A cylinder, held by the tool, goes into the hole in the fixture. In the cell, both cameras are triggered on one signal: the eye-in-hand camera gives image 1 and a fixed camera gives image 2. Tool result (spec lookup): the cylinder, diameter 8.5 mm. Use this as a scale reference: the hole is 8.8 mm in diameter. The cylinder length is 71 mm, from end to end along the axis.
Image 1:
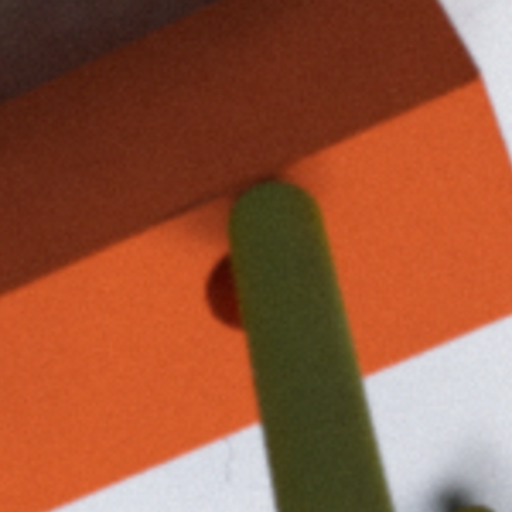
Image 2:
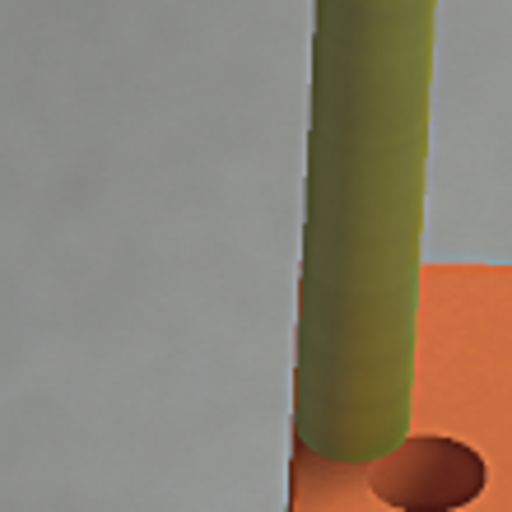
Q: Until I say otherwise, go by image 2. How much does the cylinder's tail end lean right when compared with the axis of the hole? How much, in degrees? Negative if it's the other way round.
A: 2
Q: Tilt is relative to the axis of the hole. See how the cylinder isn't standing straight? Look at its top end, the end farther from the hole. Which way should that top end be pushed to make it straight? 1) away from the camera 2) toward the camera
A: 1
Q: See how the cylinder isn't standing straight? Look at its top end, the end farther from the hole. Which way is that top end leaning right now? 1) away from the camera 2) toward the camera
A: 2
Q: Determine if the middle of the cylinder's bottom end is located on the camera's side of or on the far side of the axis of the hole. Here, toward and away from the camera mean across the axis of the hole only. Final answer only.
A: far side
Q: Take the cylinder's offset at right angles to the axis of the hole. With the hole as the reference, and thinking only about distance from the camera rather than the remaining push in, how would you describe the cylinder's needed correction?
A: Closer to the camera
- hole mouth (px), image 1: (252, 288)
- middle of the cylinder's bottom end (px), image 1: (275, 226)
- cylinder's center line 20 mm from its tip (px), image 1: (300, 349)
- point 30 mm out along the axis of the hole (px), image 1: (304, 467)
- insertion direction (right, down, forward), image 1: [-0.06, -0.62, 0.78]
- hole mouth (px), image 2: (426, 474)
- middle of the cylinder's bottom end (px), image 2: (352, 421)
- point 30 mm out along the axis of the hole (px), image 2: (433, 144)
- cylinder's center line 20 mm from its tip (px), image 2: (363, 214)
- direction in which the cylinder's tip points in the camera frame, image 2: [-0.08, 0.82, 0.57]
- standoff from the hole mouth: 1.4 mm
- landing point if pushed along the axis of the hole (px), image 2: (352, 436)
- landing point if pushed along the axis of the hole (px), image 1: (272, 219)
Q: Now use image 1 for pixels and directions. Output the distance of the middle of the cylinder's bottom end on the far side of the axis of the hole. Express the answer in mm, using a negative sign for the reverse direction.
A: -5.9
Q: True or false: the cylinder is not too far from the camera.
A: True
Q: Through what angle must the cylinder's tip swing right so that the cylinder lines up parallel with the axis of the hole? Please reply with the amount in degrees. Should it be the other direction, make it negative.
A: -3
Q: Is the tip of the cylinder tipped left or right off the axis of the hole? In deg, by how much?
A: 3 degrees right
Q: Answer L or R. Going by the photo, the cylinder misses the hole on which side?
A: R
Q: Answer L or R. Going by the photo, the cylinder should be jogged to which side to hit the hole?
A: L
